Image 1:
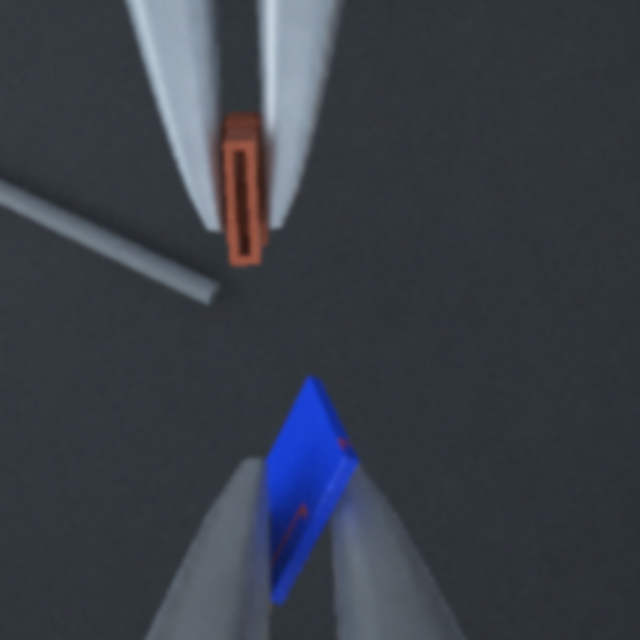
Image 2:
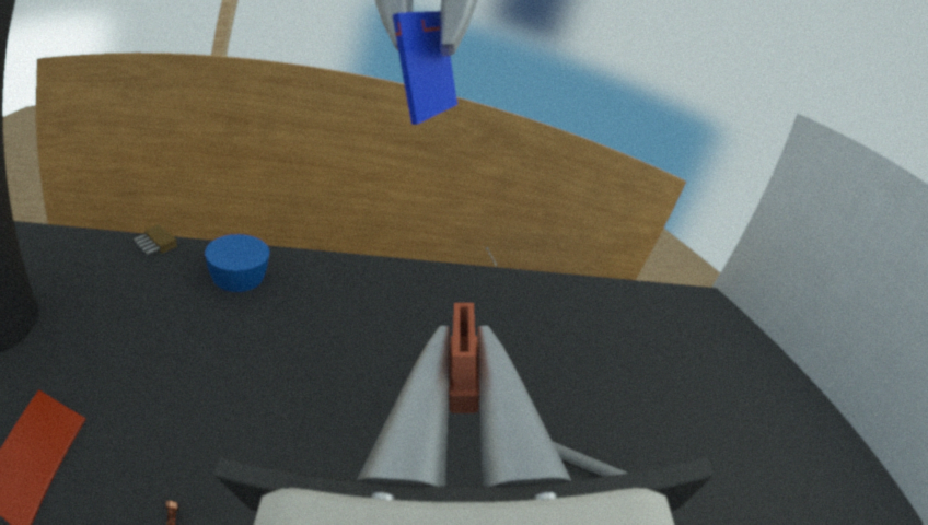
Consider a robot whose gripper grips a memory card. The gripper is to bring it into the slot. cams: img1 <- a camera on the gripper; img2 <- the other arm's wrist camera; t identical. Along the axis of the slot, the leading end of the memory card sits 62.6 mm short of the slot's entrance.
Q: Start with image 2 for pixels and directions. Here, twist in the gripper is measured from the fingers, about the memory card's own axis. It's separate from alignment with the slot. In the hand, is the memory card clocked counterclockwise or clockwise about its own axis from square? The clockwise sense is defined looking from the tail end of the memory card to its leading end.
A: Clockwise
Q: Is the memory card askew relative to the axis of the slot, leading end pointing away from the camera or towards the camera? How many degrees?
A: Away, 9 deg
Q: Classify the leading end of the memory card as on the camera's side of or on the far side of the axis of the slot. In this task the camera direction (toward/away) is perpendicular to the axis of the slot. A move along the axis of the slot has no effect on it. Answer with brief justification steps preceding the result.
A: Image 2: leading end at [436, 113], slot at [463, 326]
Image 1: leading end at [283, 439], slot at [242, 204]
Let g be the gap along the axis, d the offset away from image 2's camera, and s the offset to the right in image 2
s ≈ -7.6 mm
In image 2 it looks 62.9 mm out along the axis: 0.82 g + 0.58 d + 0.02 s = 62.9
In image 1 it looks 37.6 mm out along the axis: 0.32 g + 0.93 d + 0.2 s = 37.6
Solving: g = 62.3 mm, d = 20.6 mm
=> Far side
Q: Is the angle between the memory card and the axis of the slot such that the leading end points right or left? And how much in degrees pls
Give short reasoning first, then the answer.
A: Leading end at [436, 113]
30 mm back along its center line: [421, 18]
If it were straight, that would be at [435, 18]
The difference has a component of 13.7 px left
At about 3.43 px/mm, that's 13.7 / 3.43 = 4.0 mm
Its tail end leans asin(4.0 / 30) = 8° that way, so its leading end points right
=> Right, 8 deg
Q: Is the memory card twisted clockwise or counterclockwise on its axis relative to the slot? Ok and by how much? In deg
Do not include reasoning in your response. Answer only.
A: Clockwise, 28 deg
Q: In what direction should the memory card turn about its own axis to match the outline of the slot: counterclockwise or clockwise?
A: Counterclockwise
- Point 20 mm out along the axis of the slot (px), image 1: [237, 236]
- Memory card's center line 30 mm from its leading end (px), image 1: [310, 527]
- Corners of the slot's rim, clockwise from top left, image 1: [233, 150], [245, 150], [251, 256], [238, 256]
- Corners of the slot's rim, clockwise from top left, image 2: [459, 305], [468, 305], [468, 351], [459, 351]
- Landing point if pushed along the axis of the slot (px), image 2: [440, 293]
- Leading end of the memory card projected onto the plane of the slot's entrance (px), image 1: [283, 288]
